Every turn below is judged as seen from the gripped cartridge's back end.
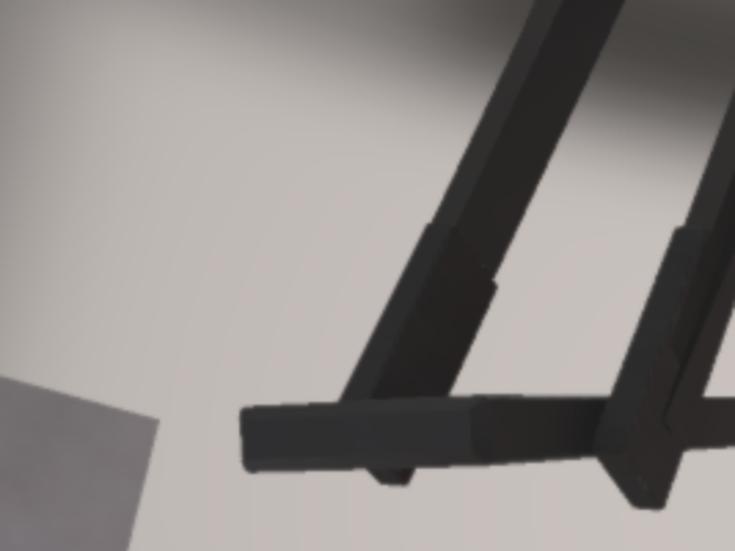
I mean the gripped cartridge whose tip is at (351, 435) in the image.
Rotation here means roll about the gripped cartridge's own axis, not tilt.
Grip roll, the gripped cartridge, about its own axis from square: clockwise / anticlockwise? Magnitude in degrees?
Clockwise, 6°
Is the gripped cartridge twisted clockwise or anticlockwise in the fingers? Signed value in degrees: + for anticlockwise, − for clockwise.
-6
